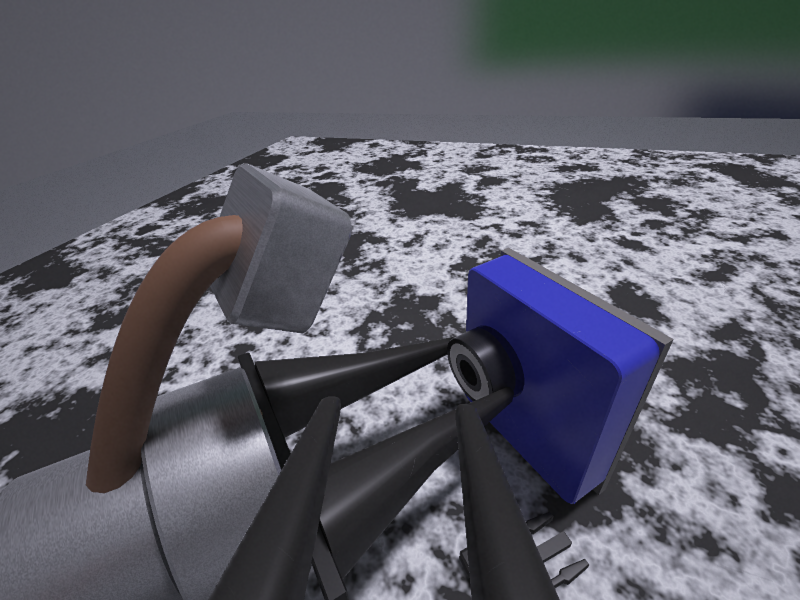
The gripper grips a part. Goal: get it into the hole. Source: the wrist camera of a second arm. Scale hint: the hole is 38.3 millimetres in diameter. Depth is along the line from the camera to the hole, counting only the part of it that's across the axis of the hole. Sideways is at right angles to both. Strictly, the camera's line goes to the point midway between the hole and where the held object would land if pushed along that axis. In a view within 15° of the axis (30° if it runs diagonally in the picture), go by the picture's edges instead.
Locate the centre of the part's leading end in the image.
[489, 361]
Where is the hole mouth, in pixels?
[495, 361]
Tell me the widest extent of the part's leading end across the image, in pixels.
75 px
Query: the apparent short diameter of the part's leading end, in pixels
35 px
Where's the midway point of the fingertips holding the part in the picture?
[481, 366]
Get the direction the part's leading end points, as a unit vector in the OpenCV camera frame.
[0.87, -0.36, 0.34]
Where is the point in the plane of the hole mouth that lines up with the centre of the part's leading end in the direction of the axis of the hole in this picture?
[492, 360]
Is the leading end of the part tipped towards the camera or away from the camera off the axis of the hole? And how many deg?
Towards, 1.4°
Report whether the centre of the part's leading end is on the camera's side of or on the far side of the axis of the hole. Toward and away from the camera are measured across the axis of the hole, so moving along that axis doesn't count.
Far side
